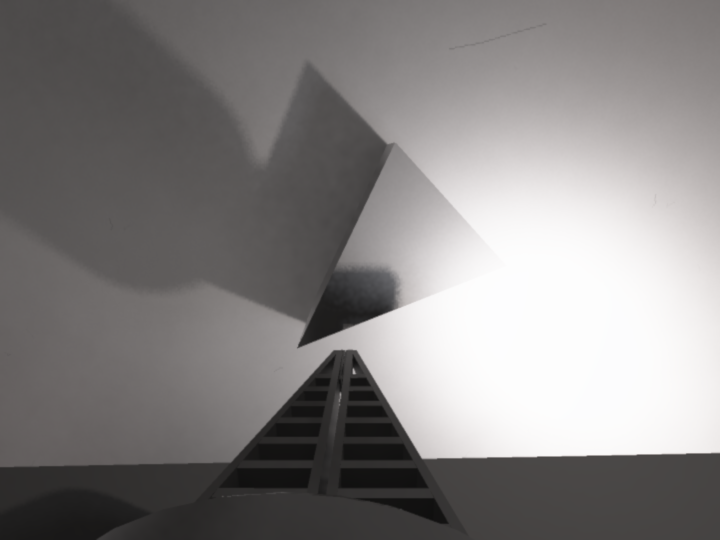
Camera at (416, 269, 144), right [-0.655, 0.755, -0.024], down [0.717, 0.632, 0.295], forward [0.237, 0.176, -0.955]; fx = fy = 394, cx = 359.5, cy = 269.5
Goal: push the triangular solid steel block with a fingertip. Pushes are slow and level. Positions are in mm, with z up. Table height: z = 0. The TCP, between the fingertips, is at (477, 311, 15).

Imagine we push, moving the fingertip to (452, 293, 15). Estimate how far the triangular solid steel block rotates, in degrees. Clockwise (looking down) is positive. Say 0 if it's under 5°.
22

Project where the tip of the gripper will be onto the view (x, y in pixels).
(352, 276)

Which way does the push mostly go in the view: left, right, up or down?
up

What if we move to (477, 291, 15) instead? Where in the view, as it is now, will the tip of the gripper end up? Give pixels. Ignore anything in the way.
(304, 324)

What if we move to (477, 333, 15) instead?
(390, 391)
